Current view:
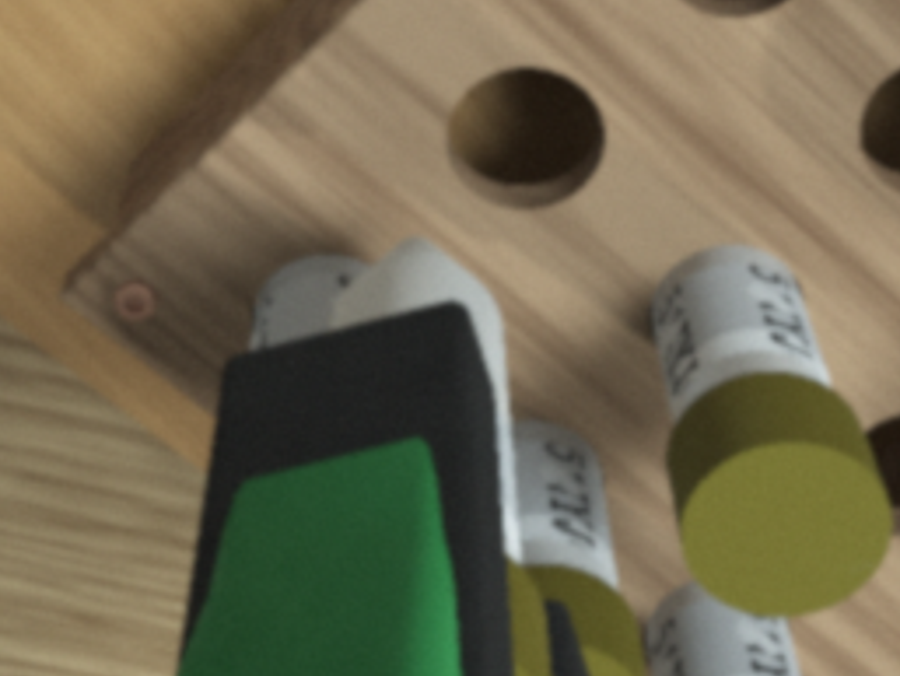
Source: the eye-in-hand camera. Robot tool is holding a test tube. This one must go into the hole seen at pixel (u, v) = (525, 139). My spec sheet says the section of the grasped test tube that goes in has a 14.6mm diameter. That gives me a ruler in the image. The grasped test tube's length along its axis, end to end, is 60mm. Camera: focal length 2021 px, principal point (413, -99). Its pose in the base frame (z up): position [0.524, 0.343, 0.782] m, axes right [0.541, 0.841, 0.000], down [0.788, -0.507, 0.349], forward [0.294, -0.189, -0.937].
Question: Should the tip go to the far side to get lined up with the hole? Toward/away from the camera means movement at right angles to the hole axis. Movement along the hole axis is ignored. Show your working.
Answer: Tip at (415, 253), hole at (525, 139)
Gap along the axis ≈ 11.1 mm
Pushed straight in, it lands at (415, 194)
Its miss has a component of 49.6 px to the far side
Scale that way ≈ 9.31 px/mm
Offset = 49.6 / 9.31 = 5.3 mm
Answer: No

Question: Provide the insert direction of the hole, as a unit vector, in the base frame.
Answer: [0.00, 0.00, -1.00]

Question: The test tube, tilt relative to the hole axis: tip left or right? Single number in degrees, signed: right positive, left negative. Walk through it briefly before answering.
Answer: Tip at (415, 253)
10 mm back along its center line: (416, 313)
If it were straight, that would be at (416, 313)
The difference has a component of 0.0 px right
At about 11.56 px/mm, that's 0.0 / 11.56 = 0.0 mm
Its back end leans asin(0.0 / 10) = 0° that way
Answer: 0

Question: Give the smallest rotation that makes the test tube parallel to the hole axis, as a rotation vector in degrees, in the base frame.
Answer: [0, 0, 0]

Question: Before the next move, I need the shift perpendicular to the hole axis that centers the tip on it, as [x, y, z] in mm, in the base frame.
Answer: [0.7, 12.0, 0.0]

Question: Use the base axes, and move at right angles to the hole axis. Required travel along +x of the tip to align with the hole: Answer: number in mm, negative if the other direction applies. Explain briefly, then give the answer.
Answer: Move right ≈ 10.8 mm, along [0.49, 0.87, 0.00]
Move to the far side ≈ -5.3 mm, along [0.87, -0.49, 0.00]
x: 10.8 × 0.49 + -5.3 × 0.87 = 0.7 mm
Answer: 0.7
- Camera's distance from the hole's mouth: 19.4 cm
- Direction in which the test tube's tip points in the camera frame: [0.00, -0.35, 0.94]
